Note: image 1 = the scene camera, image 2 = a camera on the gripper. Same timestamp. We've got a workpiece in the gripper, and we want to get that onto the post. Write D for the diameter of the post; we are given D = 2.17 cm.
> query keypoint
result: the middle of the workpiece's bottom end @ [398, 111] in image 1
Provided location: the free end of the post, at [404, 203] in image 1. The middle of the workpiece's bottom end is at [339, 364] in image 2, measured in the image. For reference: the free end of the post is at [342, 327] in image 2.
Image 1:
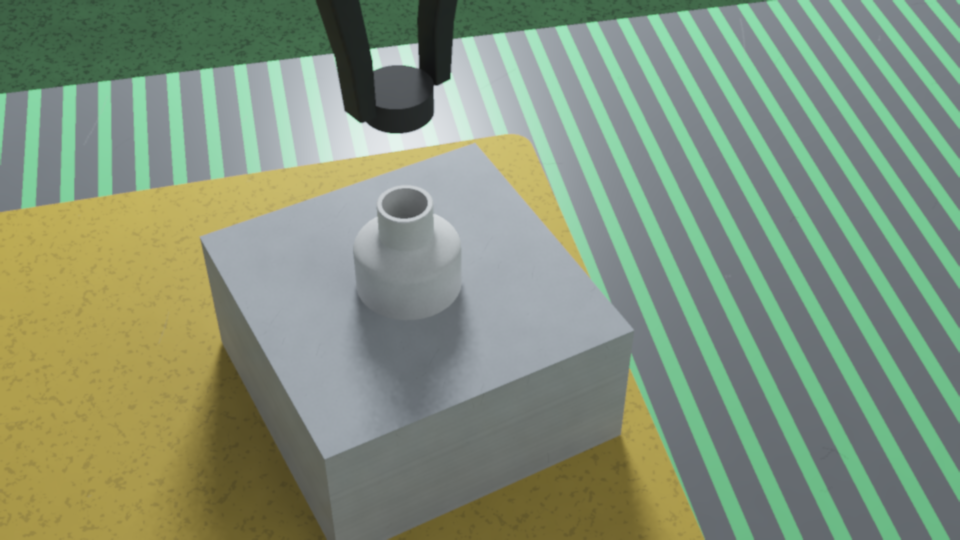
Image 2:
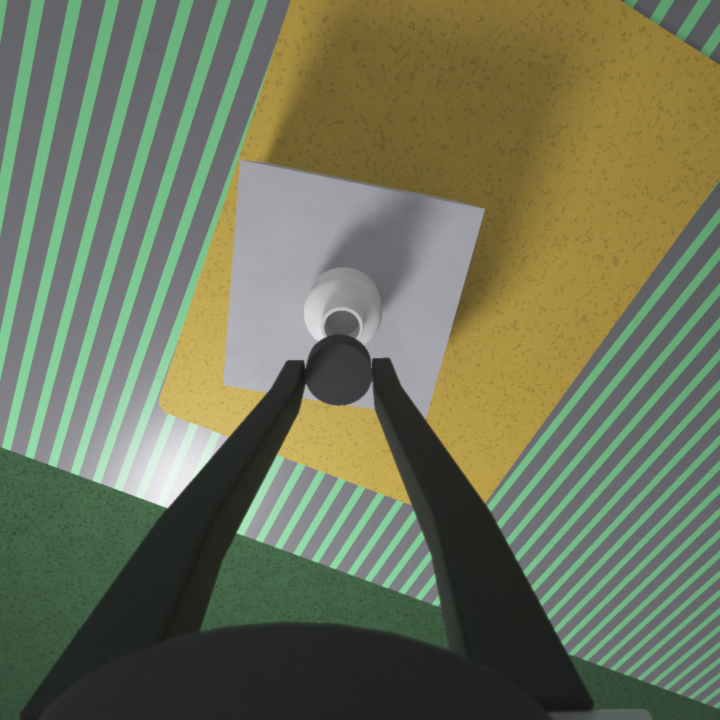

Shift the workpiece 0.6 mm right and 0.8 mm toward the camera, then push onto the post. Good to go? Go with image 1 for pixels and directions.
Yes. It's already straight, so go ahead.
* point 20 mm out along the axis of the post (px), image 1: [402, 162]
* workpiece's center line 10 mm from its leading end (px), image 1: [397, 89]
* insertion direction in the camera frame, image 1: [0.00, 0.71, 0.70]
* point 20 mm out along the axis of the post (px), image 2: [340, 341]
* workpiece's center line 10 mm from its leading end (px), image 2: [338, 374]
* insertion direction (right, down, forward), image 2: [-0.01, -0.39, 0.92]
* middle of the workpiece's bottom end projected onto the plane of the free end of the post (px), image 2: [342, 329]
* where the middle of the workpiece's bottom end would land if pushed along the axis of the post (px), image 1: [403, 201]
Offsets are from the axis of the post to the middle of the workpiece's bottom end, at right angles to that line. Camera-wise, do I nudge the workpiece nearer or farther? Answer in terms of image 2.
nearer
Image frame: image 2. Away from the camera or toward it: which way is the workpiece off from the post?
away
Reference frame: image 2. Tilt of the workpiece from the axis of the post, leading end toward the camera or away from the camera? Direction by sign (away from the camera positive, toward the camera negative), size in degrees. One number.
0
